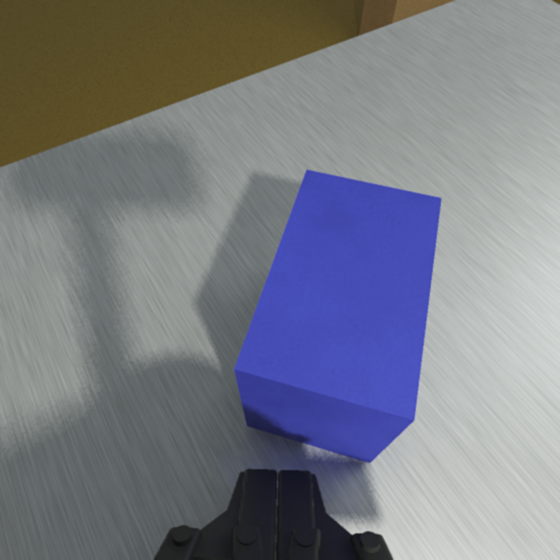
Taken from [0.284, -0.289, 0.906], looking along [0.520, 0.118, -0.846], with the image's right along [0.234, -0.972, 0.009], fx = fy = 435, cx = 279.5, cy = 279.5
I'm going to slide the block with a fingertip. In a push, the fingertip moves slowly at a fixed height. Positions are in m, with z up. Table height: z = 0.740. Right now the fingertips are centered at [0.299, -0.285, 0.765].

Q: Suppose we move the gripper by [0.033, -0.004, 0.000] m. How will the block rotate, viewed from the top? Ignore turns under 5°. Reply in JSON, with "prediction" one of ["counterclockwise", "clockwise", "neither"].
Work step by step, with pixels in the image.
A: The push goes from [277, 493] to [313, 388].
In the image, it goes mostly up.
The center of mass is at [338, 318]. Projected to the push's height, it's at [337, 323].
The push's line passes through the center of mass.
Pushing up, through the center of mass, slides it with almost no turn.
Answer: {"prediction": "neither"}

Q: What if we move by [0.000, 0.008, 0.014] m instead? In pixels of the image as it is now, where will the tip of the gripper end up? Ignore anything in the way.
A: [246, 479]

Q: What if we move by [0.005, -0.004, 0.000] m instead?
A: [294, 478]

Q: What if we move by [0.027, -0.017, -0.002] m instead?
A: [346, 418]
